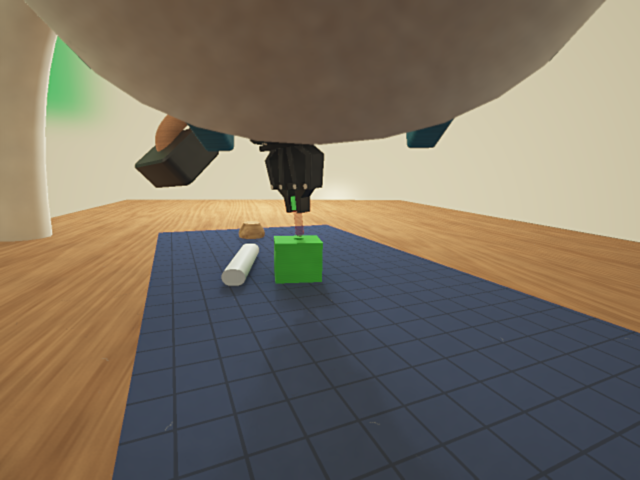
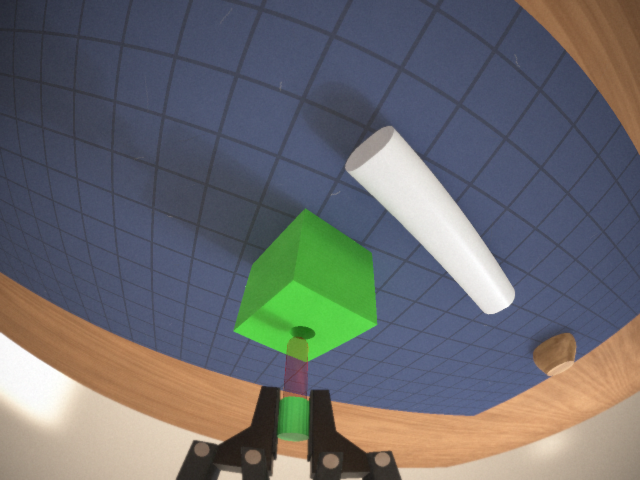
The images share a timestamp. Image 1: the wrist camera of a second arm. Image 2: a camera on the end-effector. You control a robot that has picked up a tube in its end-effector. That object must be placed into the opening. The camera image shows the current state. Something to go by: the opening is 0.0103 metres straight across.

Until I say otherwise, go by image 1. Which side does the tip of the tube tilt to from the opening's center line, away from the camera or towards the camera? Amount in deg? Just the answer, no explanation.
1 deg away
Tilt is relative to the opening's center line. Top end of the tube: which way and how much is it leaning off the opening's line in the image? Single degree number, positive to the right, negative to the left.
-6°
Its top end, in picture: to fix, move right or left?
right
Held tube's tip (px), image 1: [300, 236]
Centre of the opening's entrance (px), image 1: [298, 238]
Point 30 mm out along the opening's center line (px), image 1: [298, 208]
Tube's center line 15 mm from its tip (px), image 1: [298, 221]
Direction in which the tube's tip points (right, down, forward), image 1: [0.09, 0.97, 0.22]
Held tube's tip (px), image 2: [298, 338]
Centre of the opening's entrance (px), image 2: [302, 333]
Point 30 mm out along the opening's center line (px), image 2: [294, 404]
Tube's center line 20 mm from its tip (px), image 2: [295, 383]
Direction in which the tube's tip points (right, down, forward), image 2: [0.01, -0.61, 0.80]
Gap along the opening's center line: 2 mm
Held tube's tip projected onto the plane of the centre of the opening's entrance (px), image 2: [298, 333]
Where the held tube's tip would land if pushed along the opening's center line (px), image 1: [300, 239]
